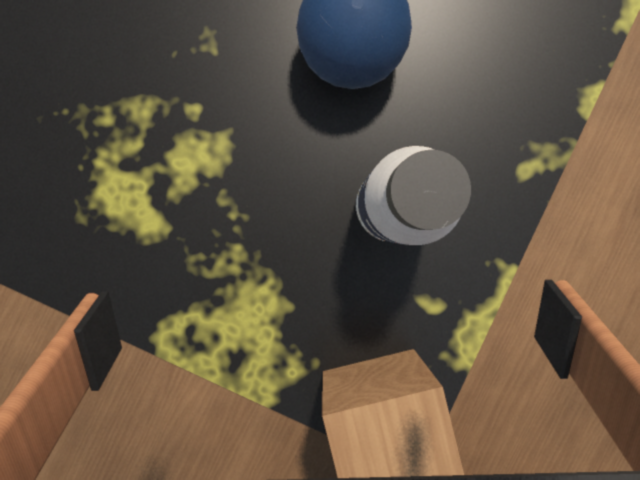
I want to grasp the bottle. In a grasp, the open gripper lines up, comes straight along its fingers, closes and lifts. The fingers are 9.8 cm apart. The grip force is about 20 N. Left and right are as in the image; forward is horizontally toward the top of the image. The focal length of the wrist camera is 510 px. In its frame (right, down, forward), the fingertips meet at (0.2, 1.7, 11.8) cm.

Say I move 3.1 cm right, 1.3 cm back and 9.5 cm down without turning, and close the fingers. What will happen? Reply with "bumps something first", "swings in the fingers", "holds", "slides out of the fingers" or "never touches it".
never touches it
